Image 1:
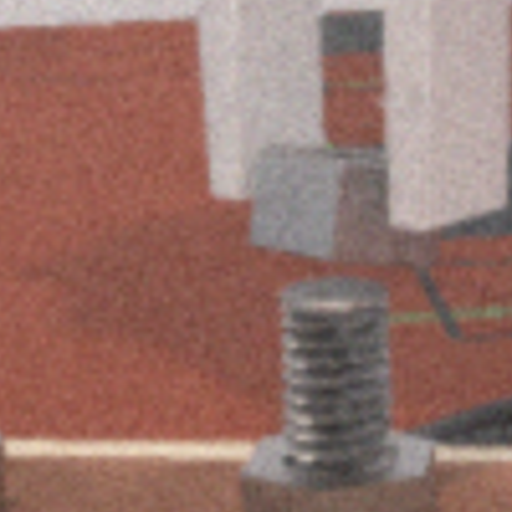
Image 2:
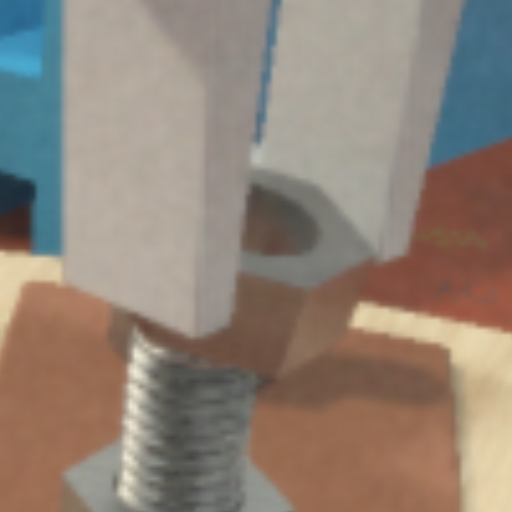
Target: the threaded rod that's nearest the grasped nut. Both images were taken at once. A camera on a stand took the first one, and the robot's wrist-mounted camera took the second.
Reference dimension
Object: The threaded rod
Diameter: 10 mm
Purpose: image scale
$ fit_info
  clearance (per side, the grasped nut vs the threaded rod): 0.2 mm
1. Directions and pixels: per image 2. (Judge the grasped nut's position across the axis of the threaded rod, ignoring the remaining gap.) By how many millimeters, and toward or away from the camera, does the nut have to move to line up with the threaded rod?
1 mm away from the camera.
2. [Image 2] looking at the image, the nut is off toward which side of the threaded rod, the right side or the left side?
the right side
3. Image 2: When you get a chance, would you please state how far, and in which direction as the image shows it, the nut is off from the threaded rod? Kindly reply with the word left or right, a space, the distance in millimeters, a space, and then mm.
right 1 mm
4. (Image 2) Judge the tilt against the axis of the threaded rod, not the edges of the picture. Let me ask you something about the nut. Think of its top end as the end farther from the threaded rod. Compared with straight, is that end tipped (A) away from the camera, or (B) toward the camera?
B
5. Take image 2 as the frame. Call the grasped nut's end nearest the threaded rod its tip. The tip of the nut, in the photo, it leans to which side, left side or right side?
left
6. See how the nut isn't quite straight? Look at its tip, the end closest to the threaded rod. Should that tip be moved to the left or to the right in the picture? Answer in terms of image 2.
Right
